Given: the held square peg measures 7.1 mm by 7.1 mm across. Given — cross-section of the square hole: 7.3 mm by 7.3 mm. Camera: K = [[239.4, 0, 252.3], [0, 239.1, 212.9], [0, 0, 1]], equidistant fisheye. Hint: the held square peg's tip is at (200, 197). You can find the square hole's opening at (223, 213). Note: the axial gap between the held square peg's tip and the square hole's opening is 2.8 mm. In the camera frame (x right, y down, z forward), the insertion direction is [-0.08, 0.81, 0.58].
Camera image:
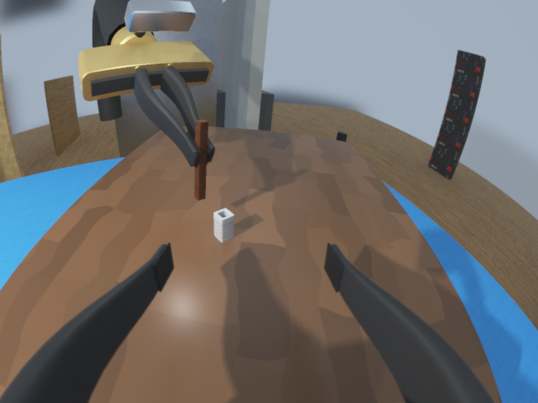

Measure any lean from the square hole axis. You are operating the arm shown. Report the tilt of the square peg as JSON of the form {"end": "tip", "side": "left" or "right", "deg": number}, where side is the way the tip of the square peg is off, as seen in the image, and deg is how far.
{"end": "tip", "side": "left", "deg": 3}
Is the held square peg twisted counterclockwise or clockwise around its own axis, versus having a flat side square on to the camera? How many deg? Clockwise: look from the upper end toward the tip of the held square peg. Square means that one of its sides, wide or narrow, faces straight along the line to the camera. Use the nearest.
Can't tell exactly from this view: somewhere between 1° counterclockwise and 43° counterclockwise. I'd look again from closer, or from another side.
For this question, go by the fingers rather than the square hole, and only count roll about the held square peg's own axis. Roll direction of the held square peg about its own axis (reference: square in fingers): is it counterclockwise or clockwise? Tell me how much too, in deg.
Can't tell exactly from this view: somewhere between 16° clockwise and 26° counterclockwise. A closer look or another angle would help.
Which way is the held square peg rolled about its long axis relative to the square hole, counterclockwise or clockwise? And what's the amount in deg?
Hard to tell from this view: probably between 26° clockwise and 17° counterclockwise. I'd look again from closer, or from another side.
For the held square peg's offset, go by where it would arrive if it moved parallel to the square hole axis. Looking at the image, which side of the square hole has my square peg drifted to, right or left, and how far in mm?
Left, 18 mm
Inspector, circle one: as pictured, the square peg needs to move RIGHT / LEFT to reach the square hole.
Right
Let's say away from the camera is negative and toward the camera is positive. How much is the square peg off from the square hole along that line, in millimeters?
-19 mm
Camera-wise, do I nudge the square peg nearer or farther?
nearer
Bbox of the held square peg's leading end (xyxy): [194, 194, 206, 200]
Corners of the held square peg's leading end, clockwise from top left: (194, 196), (201, 194), (206, 198), (198, 200)
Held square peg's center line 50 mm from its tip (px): (201, 137)
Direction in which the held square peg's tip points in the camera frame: [-0.12, 0.82, 0.56]
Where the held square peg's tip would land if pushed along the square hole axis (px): (200, 200)
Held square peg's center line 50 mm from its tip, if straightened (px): (198, 138)
